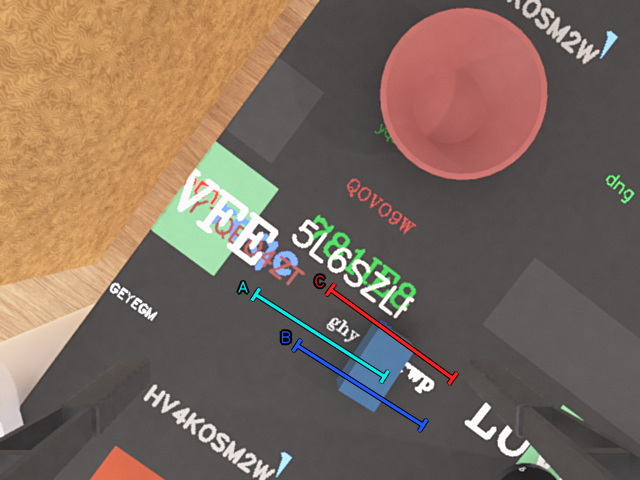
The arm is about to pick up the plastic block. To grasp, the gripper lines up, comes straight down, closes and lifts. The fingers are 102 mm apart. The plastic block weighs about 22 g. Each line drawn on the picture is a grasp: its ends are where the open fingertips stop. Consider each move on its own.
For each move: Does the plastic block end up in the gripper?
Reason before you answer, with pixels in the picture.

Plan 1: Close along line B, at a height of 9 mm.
Open fingertips: (296, 345) and (422, 425)
Way in: clear.
The fingers overlap it by 9 mm from their tips.
Width at the pads: 27 mm
Once gripped, the pads press on it head-on.
Weight: about 22 g
Center of mass: (374, 364), 17 mm horizontally from the middle of where it's gripped
The pads can hold that.
Answer: Yes.

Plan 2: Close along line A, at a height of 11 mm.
Open fingertips: (255, 294) and (384, 376)
Way in: a finger hits the plastic block at (388, 389).
Answer: No.
